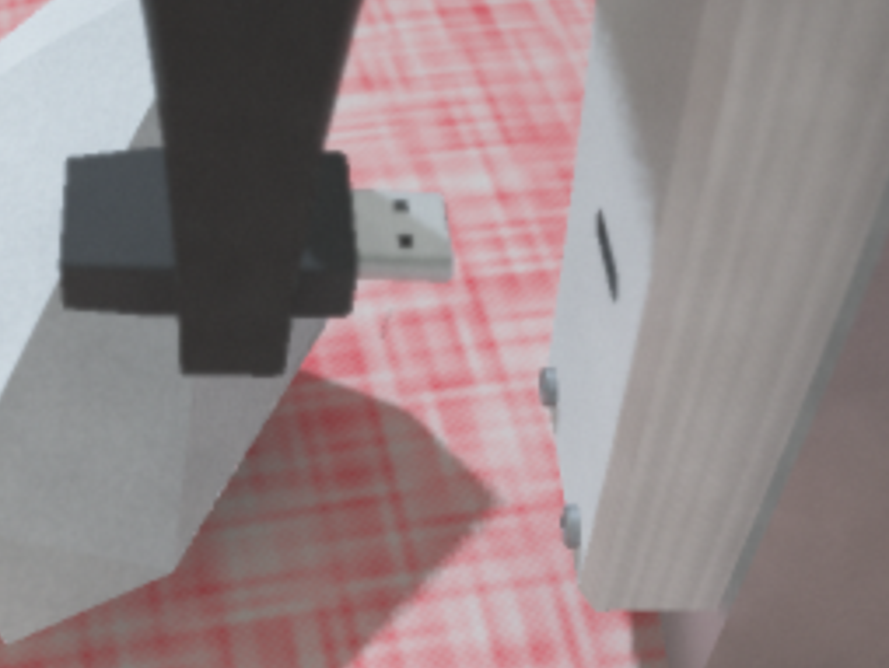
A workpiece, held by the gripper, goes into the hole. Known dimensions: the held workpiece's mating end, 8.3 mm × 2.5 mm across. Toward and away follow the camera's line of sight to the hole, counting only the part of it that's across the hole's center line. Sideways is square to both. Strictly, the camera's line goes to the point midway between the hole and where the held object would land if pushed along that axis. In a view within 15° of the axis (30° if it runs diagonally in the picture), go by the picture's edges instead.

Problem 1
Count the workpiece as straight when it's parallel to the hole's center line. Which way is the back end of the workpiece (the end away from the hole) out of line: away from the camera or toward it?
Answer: Toward it

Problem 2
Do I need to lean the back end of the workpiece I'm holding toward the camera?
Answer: No.

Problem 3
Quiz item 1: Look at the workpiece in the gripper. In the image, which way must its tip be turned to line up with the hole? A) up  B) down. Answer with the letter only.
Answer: A

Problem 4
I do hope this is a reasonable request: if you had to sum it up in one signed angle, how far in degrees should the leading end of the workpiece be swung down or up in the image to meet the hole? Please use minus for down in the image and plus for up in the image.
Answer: +5°

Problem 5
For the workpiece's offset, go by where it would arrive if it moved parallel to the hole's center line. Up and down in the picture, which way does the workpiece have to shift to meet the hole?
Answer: Down

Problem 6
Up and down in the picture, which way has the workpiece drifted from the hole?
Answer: Up

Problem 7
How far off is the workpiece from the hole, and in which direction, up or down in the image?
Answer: 1.4 mm up
